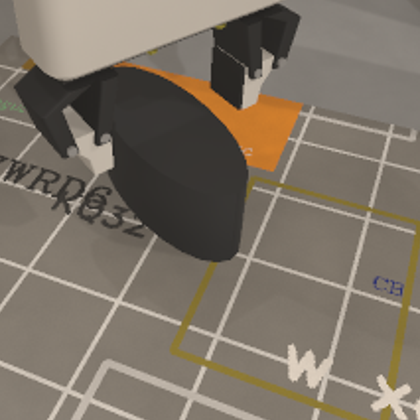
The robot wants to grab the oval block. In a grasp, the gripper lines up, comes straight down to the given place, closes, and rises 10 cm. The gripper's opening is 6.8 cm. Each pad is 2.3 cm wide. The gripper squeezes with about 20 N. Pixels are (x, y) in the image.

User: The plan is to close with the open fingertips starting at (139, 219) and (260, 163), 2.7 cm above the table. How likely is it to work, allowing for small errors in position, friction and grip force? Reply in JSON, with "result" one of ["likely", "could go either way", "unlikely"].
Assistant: {"result": "likely"}
